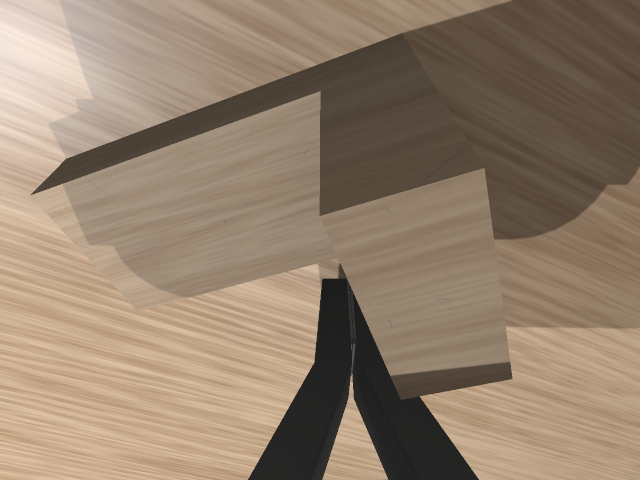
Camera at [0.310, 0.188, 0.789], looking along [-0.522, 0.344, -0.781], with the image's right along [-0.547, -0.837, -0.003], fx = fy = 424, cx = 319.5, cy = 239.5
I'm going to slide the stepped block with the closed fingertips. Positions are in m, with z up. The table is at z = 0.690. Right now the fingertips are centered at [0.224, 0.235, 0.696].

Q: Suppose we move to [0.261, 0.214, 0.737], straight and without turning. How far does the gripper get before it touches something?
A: About 0.031 m
